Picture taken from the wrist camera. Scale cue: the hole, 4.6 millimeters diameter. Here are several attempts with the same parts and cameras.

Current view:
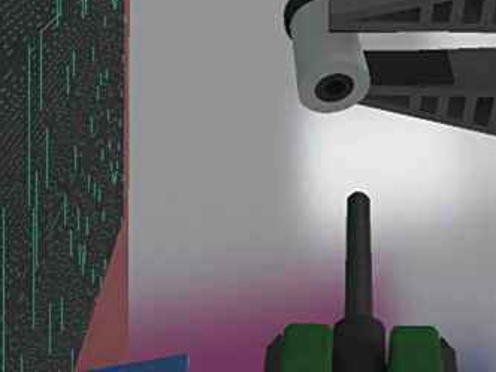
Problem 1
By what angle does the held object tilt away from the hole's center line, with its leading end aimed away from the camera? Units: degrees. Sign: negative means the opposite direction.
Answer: 4.5

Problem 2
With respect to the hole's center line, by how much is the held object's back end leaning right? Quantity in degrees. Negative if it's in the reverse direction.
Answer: -10.7

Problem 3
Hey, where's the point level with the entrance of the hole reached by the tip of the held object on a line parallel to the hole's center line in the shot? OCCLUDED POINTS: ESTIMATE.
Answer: (334, 71)

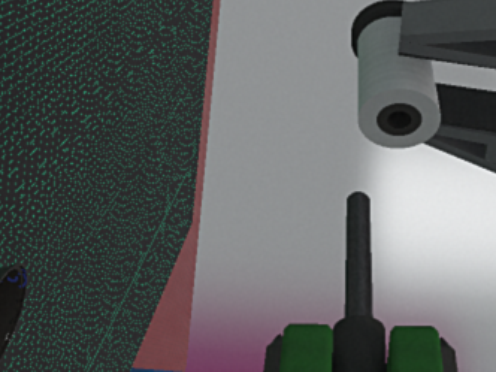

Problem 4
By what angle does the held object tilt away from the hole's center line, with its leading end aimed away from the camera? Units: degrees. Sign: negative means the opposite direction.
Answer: 0.0

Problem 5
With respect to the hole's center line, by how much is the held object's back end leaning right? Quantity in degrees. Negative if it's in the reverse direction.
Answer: 0.0

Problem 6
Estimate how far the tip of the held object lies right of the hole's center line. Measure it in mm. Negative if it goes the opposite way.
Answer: -7.9

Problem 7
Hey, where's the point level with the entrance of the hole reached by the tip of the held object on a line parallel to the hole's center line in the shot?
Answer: (358, 127)

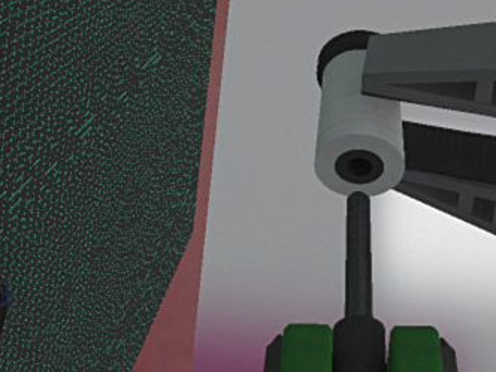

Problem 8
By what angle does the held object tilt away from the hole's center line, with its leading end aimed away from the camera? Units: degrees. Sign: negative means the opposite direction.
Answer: -0.6

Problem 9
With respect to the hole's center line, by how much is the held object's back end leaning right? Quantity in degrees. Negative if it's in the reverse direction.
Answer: 1.3

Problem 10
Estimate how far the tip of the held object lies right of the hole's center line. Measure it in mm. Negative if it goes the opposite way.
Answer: -0.1

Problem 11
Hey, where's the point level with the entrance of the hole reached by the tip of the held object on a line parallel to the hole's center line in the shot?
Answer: (358, 174)

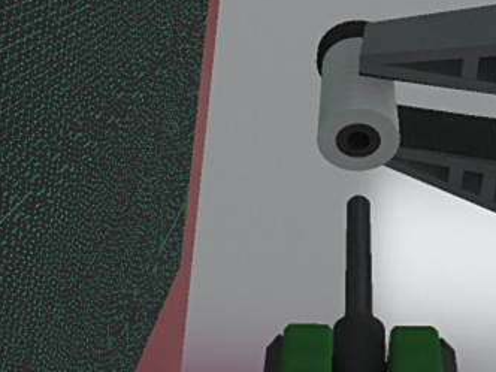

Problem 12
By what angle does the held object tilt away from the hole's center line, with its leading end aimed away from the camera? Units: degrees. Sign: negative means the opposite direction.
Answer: 0.1

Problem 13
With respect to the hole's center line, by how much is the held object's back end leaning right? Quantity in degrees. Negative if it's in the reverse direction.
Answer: -0.1

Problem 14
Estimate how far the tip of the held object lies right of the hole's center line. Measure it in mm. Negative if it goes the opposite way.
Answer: 0.0

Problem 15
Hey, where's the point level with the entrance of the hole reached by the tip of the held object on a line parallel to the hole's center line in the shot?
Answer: (358, 140)
